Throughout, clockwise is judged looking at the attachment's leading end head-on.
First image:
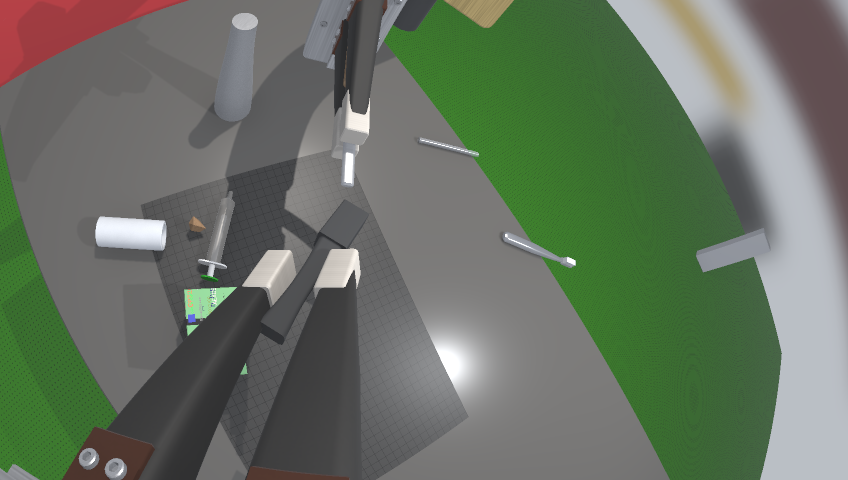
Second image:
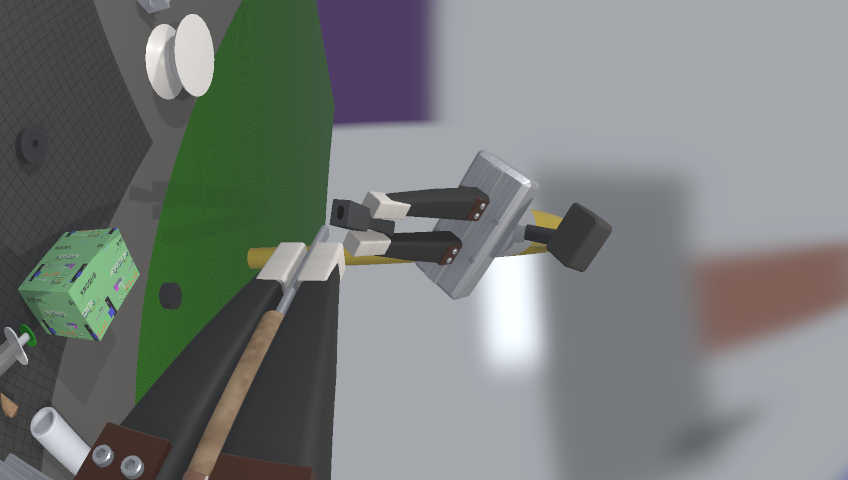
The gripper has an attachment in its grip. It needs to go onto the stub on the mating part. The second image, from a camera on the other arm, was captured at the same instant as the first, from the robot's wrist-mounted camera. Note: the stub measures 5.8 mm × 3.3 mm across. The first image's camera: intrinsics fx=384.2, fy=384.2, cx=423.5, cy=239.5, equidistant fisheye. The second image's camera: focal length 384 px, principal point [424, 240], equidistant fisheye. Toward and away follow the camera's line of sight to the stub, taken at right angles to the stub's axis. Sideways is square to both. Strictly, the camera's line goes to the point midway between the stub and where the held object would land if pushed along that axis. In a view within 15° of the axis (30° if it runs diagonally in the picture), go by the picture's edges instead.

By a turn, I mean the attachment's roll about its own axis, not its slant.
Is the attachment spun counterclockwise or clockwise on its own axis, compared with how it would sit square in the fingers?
Counterclockwise
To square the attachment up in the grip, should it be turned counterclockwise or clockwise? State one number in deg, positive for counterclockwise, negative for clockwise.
-29
